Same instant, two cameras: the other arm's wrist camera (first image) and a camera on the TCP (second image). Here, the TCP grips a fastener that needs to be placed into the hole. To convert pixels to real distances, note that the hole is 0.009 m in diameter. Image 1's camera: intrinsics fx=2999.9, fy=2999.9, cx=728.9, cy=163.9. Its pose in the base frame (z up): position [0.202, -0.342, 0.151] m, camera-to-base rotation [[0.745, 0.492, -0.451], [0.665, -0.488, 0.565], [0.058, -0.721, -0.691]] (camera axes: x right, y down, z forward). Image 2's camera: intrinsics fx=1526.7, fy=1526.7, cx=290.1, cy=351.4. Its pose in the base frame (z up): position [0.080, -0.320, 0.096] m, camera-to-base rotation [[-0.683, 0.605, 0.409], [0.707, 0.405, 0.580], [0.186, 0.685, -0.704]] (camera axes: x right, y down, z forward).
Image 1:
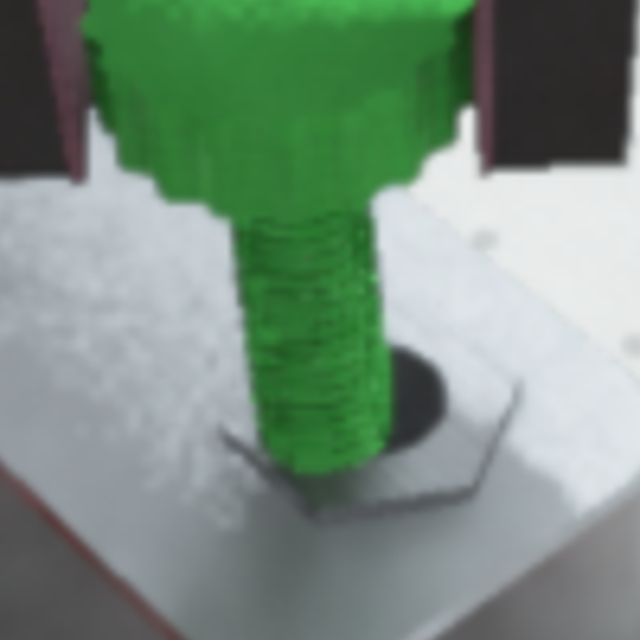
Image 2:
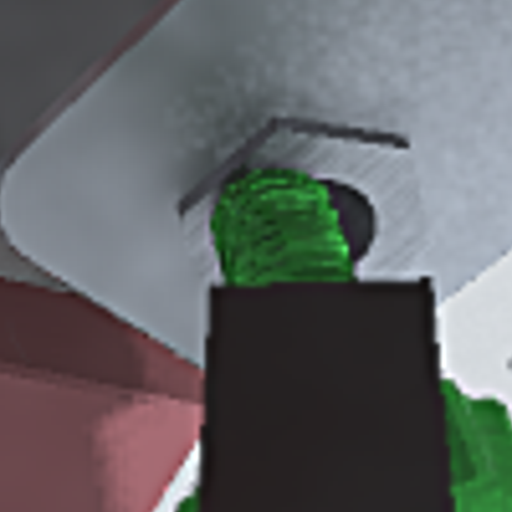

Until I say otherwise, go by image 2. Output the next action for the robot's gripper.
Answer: Tilt the fastener's rear end 2.1° further from the camera, pivoting on its tip. Move the fastener 2.0 mm to the right and 3.0 mm further from the camera. Then guide it straight in.
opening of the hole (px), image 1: (371, 398)
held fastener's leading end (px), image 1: (324, 423)
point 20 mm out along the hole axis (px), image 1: (362, 145)
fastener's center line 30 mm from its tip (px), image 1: (280, 23)
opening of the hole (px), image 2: (309, 234)
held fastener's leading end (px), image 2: (271, 216)
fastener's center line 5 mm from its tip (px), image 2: (285, 265)
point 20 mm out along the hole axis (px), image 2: (379, 462)
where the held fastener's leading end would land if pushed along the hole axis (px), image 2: (269, 209)
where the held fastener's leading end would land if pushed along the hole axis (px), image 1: (324, 432)
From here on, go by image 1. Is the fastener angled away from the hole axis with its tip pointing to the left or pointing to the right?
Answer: right
